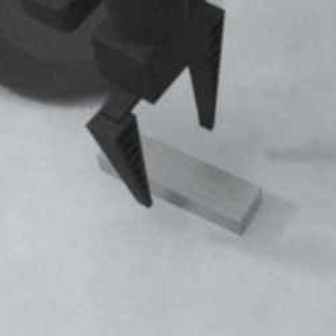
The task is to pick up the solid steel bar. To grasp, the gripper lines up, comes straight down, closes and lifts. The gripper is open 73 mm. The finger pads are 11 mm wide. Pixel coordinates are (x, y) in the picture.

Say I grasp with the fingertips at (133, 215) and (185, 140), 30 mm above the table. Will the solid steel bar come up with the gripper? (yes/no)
no
